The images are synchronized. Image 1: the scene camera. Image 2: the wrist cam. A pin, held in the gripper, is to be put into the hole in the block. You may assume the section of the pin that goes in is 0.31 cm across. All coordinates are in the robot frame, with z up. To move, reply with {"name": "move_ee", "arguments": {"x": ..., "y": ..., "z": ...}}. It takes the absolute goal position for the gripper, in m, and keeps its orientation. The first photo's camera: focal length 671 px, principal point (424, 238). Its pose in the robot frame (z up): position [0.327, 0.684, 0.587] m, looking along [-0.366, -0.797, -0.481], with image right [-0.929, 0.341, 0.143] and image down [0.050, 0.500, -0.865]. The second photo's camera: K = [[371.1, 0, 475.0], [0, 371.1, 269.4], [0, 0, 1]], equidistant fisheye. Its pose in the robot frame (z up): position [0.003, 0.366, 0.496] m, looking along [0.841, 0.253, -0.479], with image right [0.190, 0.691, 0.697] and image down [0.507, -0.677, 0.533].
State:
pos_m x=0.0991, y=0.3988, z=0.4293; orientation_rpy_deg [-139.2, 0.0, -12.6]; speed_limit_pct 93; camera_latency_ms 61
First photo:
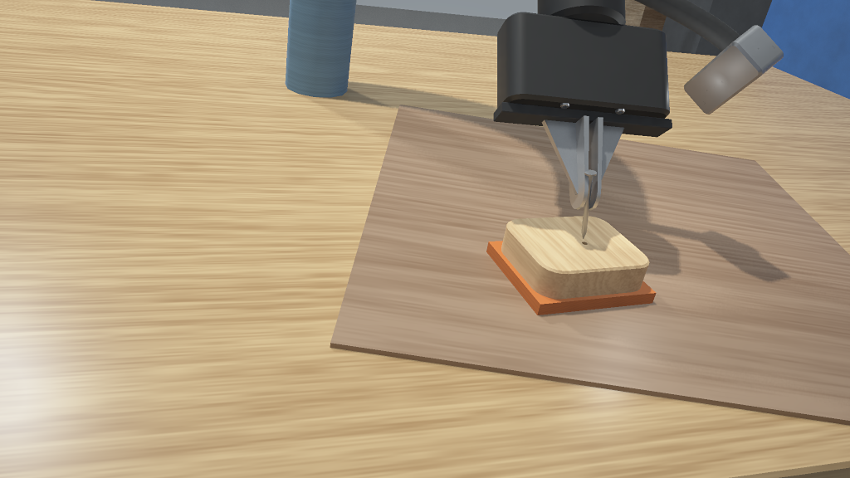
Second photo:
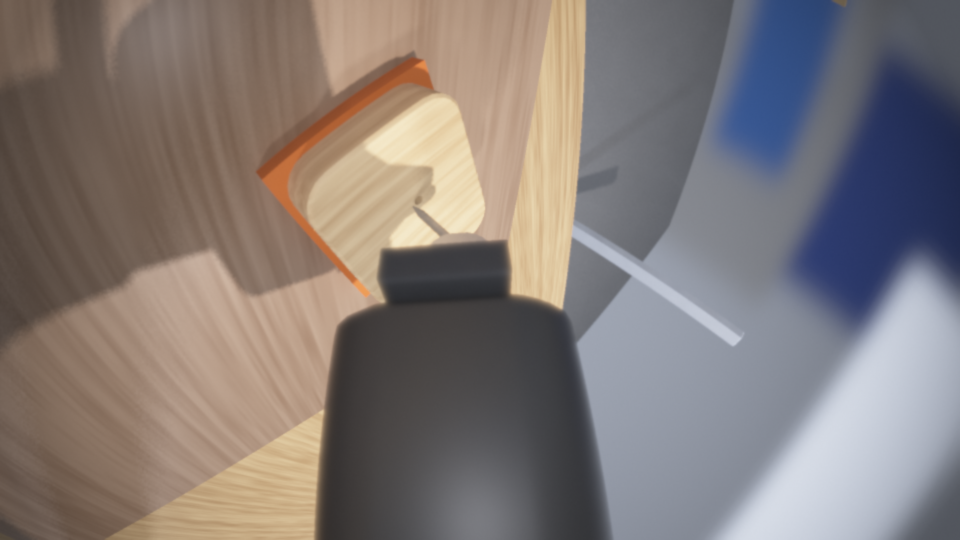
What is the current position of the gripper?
x=0.0991, y=0.3988, z=0.4293
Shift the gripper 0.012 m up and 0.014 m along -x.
{"name": "move_ee", "arguments": {"x": 0.0851, "y": 0.3988, "z": 0.4413}}
